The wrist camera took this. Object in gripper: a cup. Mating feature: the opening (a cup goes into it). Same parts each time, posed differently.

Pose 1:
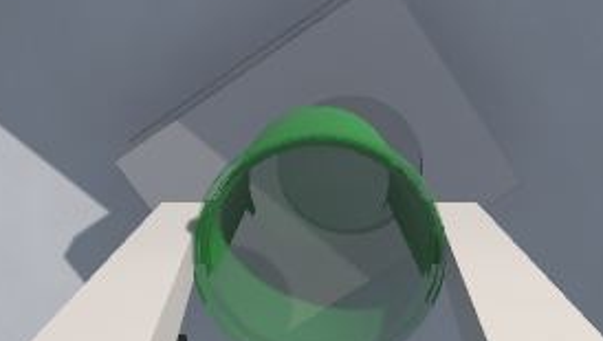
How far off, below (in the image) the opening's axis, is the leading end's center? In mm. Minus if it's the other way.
-3.9
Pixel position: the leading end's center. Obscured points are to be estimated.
[319, 179]
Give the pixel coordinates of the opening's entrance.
[350, 166]

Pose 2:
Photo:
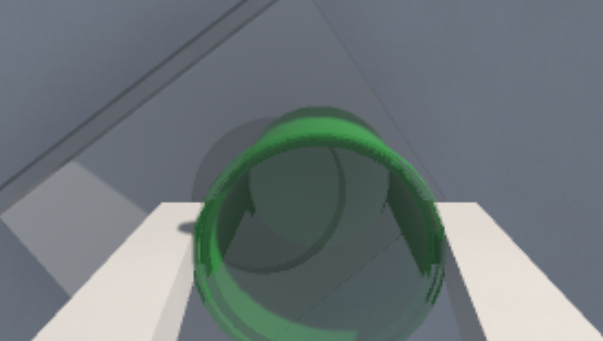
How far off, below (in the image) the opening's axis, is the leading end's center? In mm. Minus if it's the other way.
-3.5
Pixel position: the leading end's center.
[319, 179]
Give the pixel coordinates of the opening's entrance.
[270, 196]

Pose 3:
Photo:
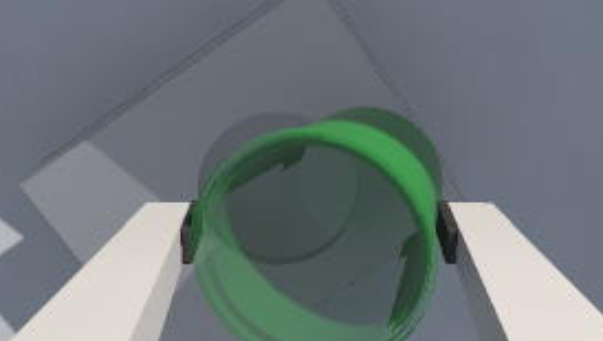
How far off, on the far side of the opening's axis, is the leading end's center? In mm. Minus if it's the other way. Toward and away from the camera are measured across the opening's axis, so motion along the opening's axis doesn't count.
-2.9
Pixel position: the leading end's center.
[367, 180]
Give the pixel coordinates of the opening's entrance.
[277, 190]

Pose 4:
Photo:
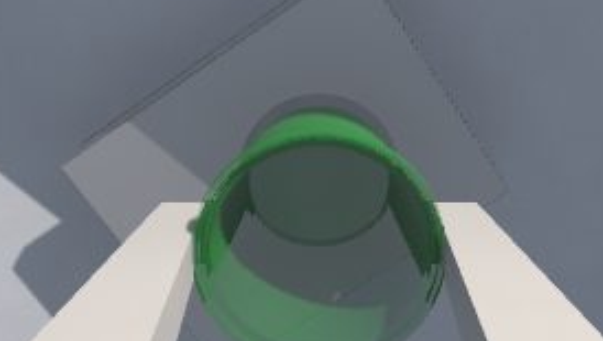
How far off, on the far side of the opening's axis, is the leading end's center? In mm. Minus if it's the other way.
0.0
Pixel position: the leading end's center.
[319, 179]
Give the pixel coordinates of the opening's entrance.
[319, 171]

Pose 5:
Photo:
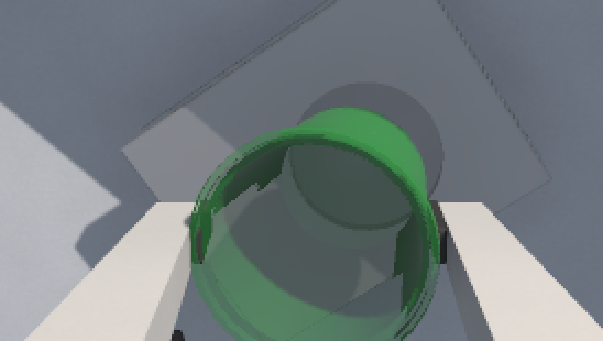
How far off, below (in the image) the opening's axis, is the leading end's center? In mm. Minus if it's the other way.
+0.8
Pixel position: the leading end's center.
[350, 181]
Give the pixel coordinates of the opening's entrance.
[366, 157]

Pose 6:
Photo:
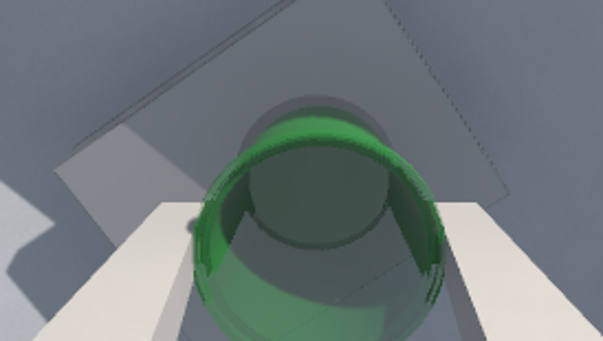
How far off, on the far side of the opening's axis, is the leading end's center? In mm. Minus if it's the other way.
+0.3
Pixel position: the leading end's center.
[319, 179]
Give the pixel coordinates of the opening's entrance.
[316, 174]

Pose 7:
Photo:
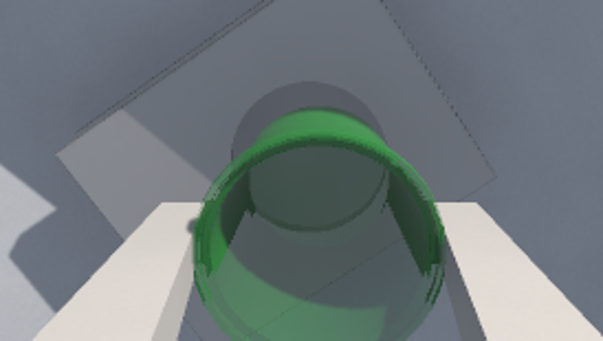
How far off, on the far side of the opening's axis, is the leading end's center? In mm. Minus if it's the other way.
+1.3
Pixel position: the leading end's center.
[319, 179]
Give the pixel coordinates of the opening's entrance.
[309, 158]

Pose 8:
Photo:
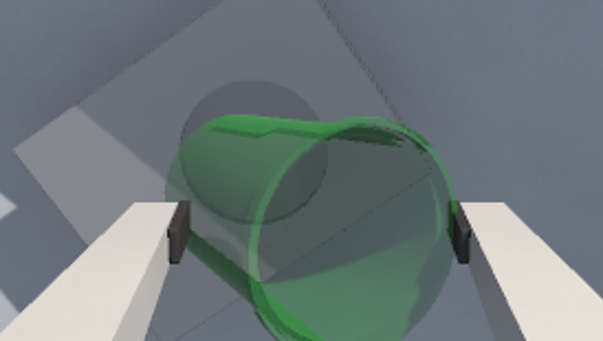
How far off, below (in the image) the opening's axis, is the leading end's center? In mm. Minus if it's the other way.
+1.7
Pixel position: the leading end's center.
[235, 189]
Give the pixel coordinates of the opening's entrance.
[253, 153]
